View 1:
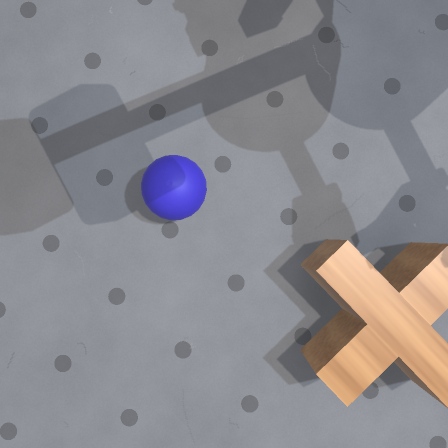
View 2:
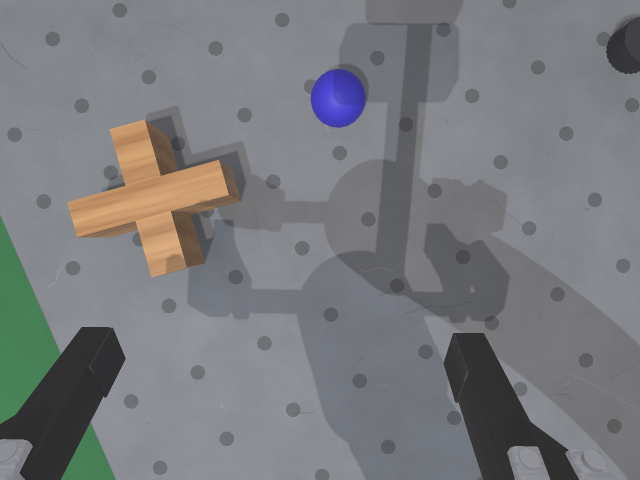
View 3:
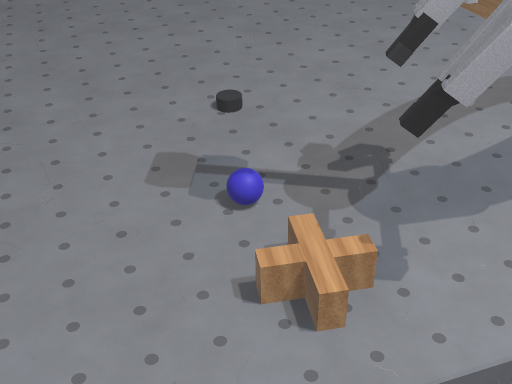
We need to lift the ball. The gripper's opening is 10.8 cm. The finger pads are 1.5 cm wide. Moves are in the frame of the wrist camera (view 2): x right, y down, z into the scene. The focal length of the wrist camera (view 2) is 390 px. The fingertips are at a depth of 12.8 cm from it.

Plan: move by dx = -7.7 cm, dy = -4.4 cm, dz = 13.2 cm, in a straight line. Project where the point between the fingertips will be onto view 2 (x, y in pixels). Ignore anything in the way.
(186, 226)

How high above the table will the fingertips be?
-1.1 cm

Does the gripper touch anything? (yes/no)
yes

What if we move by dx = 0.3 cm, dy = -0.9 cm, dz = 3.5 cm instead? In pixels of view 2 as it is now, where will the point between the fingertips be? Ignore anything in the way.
(298, 301)

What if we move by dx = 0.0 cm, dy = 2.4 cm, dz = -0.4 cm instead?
(283, 424)

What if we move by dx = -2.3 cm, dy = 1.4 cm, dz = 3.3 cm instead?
(235, 357)

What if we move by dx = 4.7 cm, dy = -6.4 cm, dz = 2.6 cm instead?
(409, 166)
